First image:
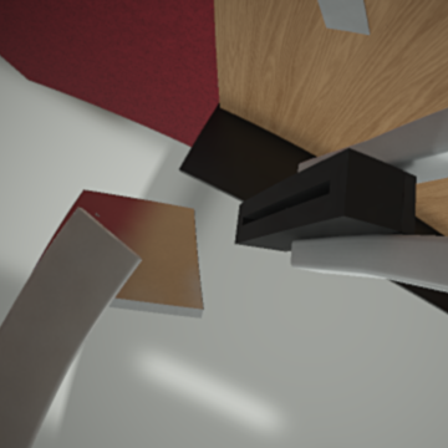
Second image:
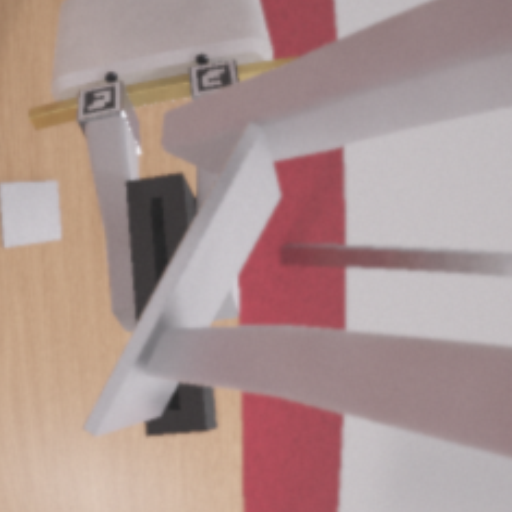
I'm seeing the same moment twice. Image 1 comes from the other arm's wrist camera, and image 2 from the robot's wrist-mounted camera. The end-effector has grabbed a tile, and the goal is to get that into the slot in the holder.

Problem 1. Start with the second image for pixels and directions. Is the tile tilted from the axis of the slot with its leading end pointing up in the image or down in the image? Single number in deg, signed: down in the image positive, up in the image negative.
-3.4
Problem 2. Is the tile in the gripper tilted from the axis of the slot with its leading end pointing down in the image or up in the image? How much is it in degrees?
Up, 3.4°
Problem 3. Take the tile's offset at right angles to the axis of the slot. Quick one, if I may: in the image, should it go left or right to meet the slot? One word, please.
left
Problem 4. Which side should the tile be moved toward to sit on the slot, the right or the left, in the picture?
left
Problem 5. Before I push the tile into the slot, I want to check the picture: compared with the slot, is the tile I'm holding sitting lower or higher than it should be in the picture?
lower
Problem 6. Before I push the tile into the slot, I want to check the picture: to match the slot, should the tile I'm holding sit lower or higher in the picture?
higher
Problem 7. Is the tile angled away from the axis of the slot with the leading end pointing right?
Yes
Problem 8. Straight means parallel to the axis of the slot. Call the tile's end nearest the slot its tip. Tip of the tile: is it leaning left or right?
Right.
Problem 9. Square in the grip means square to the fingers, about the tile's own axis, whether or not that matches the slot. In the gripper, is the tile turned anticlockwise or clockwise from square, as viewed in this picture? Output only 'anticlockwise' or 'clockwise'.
clockwise
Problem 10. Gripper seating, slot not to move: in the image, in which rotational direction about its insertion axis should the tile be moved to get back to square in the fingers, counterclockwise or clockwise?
Counterclockwise
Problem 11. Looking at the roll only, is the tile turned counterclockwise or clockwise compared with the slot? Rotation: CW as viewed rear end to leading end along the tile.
Clockwise
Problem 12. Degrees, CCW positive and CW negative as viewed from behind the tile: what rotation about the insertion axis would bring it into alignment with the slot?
35.0°
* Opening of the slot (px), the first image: (275, 207)
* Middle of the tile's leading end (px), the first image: (196, 251)
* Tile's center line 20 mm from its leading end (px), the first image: (132, 240)
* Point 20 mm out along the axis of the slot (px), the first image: (214, 195)
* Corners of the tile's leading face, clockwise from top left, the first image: (194, 208), (204, 309), (201, 318), (192, 215)
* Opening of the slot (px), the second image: (164, 300)
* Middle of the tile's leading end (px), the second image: (215, 303)
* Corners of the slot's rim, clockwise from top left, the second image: (149, 198), (161, 196), (180, 409), (167, 410)
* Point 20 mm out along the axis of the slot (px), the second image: (146, 286)
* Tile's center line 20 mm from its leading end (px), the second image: (198, 293)
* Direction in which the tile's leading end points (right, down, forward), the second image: [0.22, -0.02, 0.98]
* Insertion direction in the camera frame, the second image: [0.18, 0.04, 0.98]
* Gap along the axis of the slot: 21.9 mm
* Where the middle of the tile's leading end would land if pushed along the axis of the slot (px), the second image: (225, 316)
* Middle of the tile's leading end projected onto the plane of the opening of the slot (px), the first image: (261, 259)
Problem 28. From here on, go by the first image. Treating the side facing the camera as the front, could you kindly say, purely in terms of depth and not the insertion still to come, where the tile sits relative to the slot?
Behind it
